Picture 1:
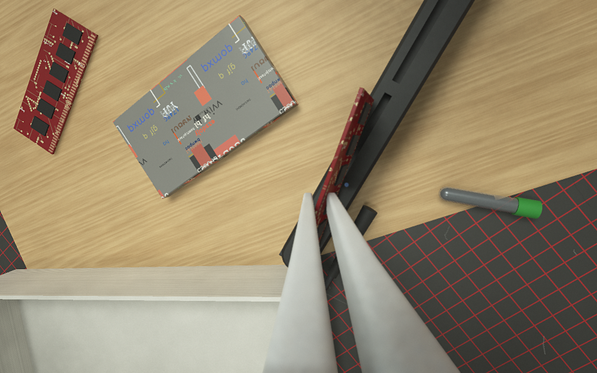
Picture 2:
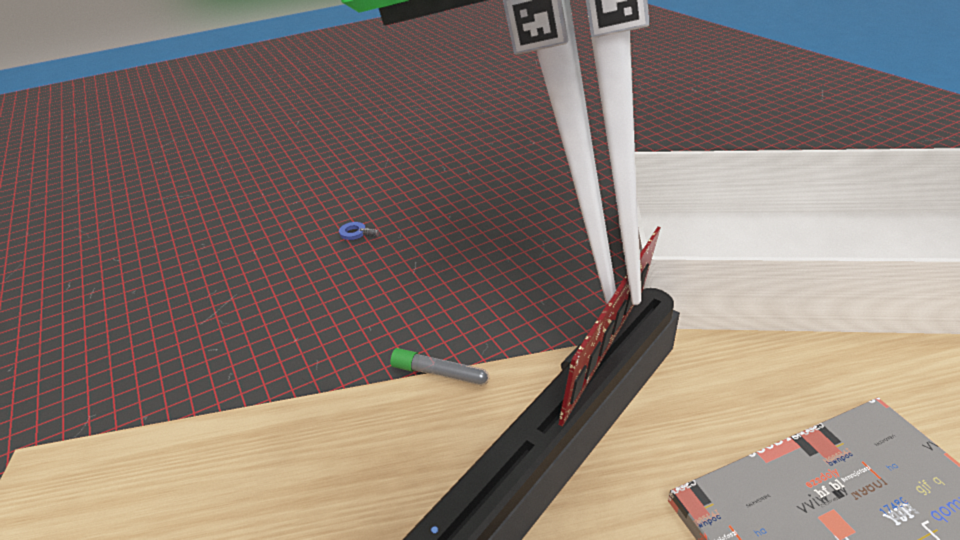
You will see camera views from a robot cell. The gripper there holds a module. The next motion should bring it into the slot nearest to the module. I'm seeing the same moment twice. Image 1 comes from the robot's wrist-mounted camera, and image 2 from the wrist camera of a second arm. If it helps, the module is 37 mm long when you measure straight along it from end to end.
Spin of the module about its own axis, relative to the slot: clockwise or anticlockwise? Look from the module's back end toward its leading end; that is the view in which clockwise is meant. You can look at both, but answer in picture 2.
anticlockwise
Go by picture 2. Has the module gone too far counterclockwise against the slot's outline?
Yes
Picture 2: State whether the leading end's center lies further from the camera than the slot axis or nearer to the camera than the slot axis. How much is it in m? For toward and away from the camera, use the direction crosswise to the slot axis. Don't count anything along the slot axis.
0.004 m further
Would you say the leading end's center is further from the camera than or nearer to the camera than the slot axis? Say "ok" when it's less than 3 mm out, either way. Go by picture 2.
further
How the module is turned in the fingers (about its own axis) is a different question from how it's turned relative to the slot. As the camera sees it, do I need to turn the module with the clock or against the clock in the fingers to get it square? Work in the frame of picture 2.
against
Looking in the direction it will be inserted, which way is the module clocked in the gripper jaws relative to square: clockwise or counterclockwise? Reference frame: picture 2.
Clockwise
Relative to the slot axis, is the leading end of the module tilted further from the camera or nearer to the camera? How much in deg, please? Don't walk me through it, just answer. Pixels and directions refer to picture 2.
1° further
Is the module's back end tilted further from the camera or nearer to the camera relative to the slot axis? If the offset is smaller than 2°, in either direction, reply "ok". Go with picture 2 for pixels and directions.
ok
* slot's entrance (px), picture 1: [338, 179]
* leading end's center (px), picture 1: [338, 188]
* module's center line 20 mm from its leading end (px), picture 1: [329, 194]
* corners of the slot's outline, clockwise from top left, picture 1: [384, 92], [391, 96], [297, 256], [291, 252]
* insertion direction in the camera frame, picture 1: [0.21, -0.15, 0.97]
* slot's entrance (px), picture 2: [605, 358]
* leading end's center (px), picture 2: [605, 349]
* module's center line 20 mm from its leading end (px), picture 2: [614, 315]
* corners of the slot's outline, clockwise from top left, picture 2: [653, 298], [661, 301], [545, 433], [536, 428]
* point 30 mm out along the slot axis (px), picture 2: [610, 304]
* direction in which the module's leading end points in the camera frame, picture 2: [-0.04, 0.76, 0.65]
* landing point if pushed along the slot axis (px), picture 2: [605, 351]
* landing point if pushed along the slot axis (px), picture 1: [338, 188]
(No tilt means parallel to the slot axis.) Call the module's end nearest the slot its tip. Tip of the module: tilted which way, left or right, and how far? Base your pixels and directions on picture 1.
6° to the right
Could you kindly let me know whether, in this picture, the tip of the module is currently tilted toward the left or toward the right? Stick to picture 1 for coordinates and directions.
The tip is tilted toward the right.
